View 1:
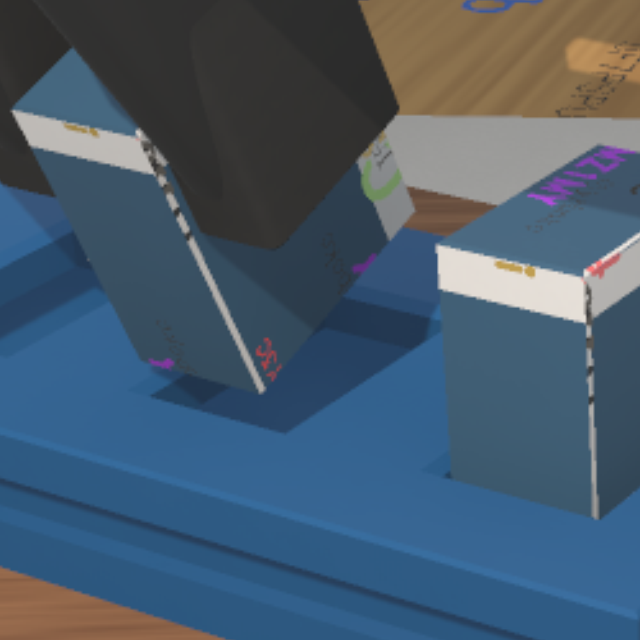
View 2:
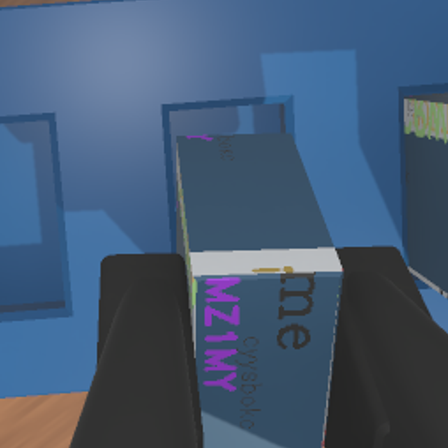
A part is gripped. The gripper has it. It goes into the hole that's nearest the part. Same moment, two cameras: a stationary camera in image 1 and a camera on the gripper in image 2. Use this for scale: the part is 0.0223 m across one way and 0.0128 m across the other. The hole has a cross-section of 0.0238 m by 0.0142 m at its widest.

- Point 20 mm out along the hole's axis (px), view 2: (258, 234)
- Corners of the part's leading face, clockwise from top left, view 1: (298, 186), (416, 213), (261, 397), (142, 363)
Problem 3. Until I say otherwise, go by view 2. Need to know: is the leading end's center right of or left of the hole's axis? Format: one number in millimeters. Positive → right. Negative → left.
-1.0
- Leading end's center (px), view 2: (230, 218)
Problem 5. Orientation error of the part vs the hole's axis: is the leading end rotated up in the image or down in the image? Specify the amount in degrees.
Up, 21 degrees
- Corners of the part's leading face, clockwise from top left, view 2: (175, 134), (290, 131), (279, 293), (176, 297)
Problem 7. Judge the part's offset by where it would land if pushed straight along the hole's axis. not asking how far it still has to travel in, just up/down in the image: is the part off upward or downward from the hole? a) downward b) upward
a
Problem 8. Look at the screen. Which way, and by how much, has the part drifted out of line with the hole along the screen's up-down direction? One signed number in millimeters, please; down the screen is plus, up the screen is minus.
+0.9 mm
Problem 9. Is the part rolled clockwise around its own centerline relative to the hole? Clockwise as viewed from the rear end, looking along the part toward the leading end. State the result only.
Yes
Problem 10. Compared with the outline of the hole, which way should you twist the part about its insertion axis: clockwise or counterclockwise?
Twist it counterclockwise.
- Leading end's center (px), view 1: (281, 287)
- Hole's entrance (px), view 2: (233, 203)
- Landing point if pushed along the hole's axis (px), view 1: (286, 351)
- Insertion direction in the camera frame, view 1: [0.02, 0.90, 0.43]
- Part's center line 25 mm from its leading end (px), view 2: (259, 359)
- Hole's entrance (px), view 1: (303, 350)
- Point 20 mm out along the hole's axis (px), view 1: (283, 125)
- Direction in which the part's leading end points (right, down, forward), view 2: [-0.02, -0.50, 0.86]
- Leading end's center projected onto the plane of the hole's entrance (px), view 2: (224, 210)
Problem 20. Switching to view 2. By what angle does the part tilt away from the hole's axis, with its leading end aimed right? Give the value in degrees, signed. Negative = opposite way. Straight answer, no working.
0
